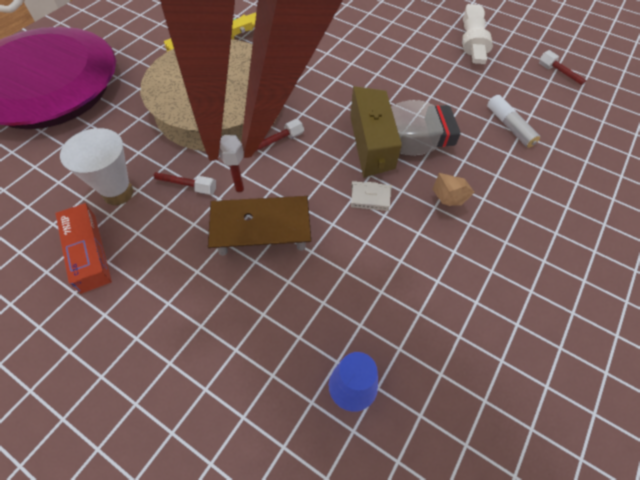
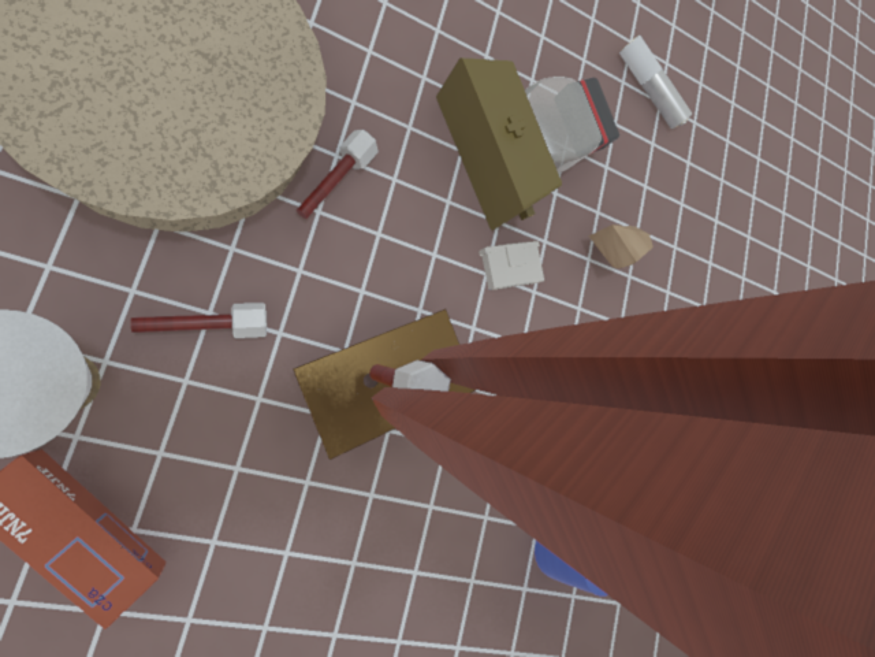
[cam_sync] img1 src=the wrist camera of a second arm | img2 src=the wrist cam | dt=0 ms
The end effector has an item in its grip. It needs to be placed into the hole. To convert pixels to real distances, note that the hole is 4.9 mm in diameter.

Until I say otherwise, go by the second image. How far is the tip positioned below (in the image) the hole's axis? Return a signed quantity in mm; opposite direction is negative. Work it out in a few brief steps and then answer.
Tip at (377, 372), hole at (371, 380)
Gap along the axis ≈ 20.9 mm
Pushed straight in, it lands at (362, 373)
Its miss has a component of 6.5 px toward the top of the picture
Scale that way ≈ 3.11 px/mm
Offset = 6.5 / 3.11 = 2.1 mm
Answer: -2.1
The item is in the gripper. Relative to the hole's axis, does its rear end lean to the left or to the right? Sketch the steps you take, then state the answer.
Tip at (377, 372)
30 mm back along its center line: (415, 385)
If it were straight, that would be at (408, 369)
The difference has a component of 8.4 px to the right
At about 4.24 px/mm, that's 8.4 / 4.24 = 2.0 mm
Its rear end leans asin(2.0 / 30) = 4° that way, so its tip points to the left
Answer: right
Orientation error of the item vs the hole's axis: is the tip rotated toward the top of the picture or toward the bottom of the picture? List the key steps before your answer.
Tip at (377, 372)
30 mm back along its center line: (415, 385)
If it were straight, that would be at (408, 369)
The difference has a component of 15.4 px toward the bottom of the picture
At about 4.46 px/mm, that's 15.4 / 4.46 = 3.5 mm
Its rear end leans asin(3.5 / 30) = 7° that way, so its tip points toward the top of the picture
Answer: up
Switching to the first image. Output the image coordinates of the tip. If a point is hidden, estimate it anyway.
(239, 188)
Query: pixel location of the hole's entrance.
(248, 216)
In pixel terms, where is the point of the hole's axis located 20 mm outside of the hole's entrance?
(243, 194)
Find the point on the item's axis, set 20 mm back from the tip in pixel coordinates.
(234, 166)
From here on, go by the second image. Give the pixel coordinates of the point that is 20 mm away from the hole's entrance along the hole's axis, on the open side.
(386, 380)
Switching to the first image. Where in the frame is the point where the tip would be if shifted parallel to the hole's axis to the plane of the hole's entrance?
(244, 212)
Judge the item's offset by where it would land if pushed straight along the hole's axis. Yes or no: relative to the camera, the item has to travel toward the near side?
Yes
